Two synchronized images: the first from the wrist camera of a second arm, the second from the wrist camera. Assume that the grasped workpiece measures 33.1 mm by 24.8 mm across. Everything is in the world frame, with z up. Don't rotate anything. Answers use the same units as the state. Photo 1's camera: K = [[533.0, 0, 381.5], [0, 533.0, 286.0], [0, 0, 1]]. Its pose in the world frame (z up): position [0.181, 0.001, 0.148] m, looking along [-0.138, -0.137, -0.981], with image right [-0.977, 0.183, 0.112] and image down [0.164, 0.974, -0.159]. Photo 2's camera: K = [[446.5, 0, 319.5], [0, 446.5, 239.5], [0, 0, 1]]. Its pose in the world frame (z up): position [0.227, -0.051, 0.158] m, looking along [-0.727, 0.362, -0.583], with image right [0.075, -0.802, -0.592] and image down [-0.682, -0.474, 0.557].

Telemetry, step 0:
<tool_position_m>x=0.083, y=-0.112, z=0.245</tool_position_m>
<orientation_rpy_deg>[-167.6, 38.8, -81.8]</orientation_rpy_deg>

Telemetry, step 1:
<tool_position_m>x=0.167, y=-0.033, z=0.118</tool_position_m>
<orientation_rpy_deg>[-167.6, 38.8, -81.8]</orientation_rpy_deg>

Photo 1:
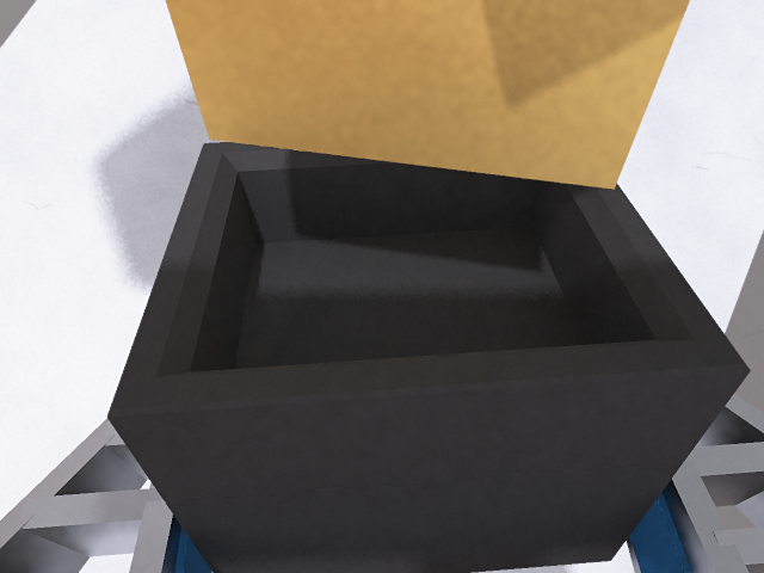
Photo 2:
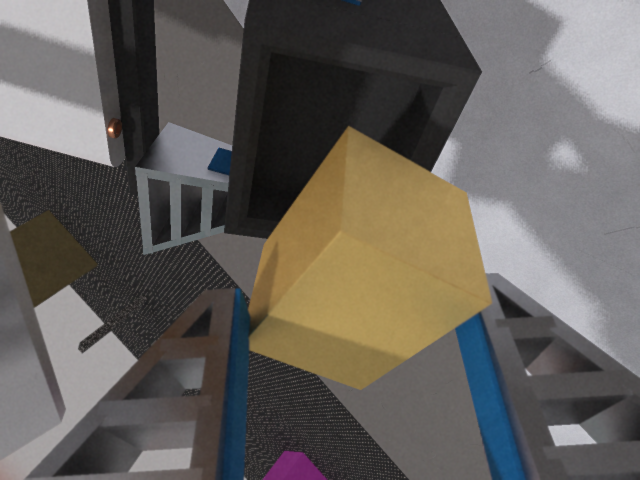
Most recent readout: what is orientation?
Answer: [-167.6, 38.8, -81.8]

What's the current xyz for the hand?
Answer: x=0.167, y=-0.033, z=0.118

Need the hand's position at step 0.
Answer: x=0.083, y=-0.112, z=0.245

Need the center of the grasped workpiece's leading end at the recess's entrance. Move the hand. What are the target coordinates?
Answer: x=0.170, y=-0.022, z=0.110
